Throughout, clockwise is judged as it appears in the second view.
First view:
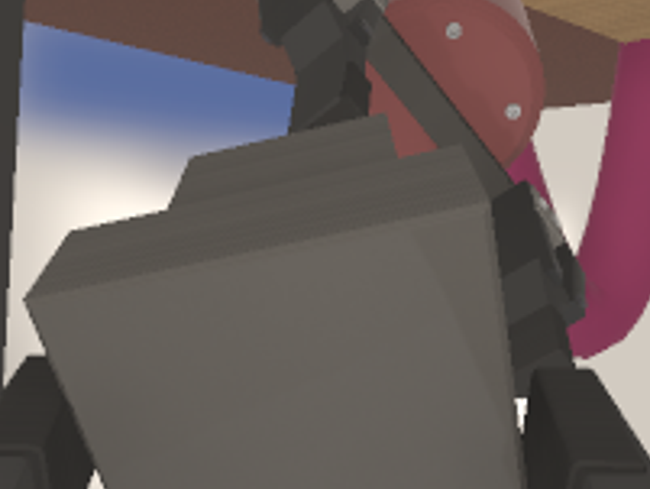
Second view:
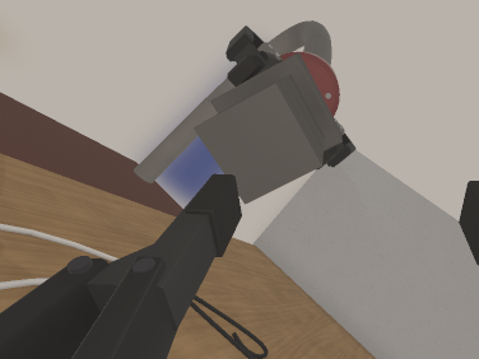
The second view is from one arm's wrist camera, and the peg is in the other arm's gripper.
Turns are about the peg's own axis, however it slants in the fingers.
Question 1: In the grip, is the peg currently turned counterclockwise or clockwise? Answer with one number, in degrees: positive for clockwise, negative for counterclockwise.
14
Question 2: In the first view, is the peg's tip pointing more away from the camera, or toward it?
Away
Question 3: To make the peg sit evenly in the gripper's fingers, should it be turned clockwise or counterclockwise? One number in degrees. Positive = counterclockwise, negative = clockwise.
14
